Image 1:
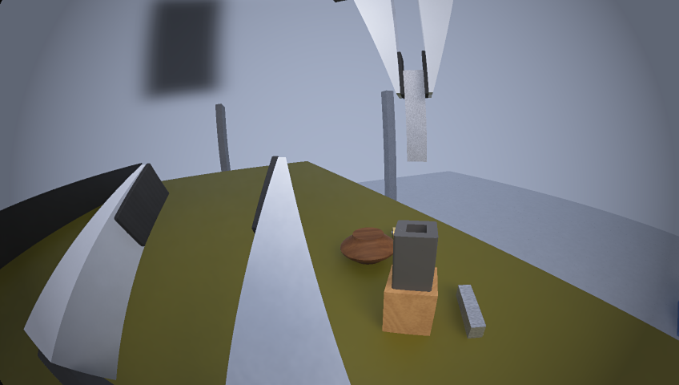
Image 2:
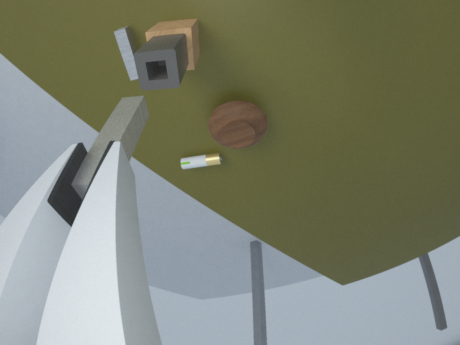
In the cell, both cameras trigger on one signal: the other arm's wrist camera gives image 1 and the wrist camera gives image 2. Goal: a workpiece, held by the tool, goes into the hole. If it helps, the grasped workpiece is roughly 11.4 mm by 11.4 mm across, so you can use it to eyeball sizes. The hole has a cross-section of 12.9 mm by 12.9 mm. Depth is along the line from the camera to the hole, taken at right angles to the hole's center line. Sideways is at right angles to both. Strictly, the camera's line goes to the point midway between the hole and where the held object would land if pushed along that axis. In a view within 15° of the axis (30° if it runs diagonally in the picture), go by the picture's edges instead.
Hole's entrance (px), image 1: [416, 228]
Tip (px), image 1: [417, 160]
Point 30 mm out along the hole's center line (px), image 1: [418, 181]
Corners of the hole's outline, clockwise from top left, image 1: [407, 224], [426, 224], [426, 232], [405, 231]
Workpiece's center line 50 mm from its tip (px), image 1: [413, 75]
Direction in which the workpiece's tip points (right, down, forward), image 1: [0.06, 0.97, 0.24]
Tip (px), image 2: [135, 106]
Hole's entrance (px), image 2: [156, 70]
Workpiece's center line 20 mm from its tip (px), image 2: [121, 133]
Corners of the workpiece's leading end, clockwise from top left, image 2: [122, 97], [144, 95], [149, 115], [128, 117]
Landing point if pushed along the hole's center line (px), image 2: [157, 70]
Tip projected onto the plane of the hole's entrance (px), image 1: [415, 228]
